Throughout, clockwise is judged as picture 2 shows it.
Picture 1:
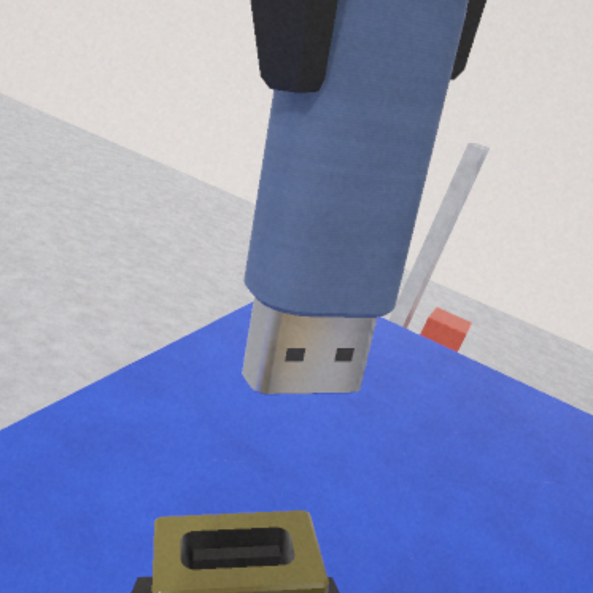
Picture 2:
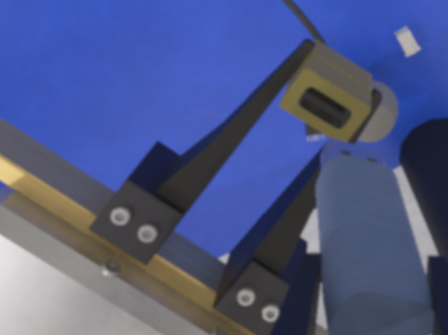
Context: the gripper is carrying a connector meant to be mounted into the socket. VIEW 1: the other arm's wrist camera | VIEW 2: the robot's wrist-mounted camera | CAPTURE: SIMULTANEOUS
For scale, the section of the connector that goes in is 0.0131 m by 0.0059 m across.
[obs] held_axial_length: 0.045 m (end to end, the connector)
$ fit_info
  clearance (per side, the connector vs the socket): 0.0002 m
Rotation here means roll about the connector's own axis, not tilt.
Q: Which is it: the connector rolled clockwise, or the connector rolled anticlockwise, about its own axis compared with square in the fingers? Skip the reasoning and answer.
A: clockwise
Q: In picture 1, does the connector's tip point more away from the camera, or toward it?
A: away
